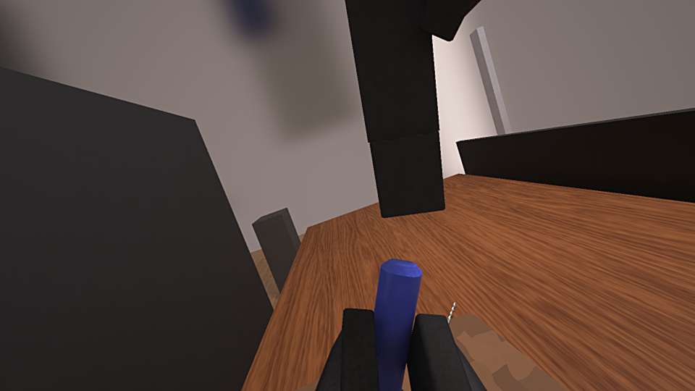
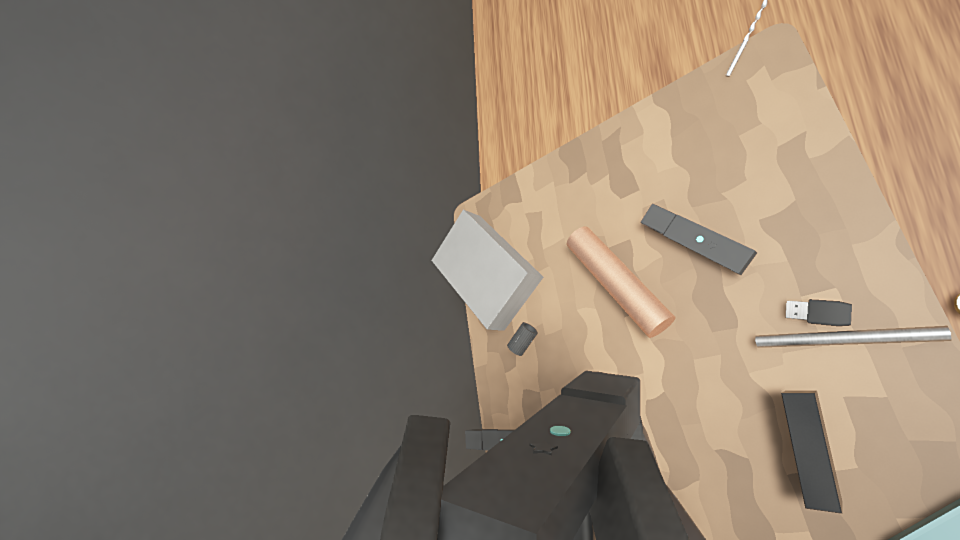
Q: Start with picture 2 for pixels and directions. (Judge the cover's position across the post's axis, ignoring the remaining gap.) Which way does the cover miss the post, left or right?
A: right
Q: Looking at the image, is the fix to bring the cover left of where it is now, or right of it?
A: The fix is to bring it left.
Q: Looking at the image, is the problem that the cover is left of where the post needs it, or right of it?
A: It's right of it.
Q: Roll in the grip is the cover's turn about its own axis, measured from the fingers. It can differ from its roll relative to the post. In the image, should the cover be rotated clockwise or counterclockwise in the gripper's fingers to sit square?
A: clockwise
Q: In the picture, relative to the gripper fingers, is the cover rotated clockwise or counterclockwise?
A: It's rotated counterclockwise.
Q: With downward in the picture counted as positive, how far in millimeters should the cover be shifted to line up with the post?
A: +12.0 mm
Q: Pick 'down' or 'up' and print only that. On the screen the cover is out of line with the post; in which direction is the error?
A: up
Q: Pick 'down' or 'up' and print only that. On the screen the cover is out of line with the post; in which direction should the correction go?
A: down
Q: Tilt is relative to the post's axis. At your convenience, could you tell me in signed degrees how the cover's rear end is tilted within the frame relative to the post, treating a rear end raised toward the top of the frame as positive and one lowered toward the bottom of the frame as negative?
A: -8°
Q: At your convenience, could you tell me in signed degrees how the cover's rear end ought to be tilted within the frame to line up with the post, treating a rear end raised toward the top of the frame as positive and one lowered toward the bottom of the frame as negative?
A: +8°
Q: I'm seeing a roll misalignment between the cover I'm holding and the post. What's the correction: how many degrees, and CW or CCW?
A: 3° CW
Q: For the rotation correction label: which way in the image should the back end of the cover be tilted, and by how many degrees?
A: Right, 17°
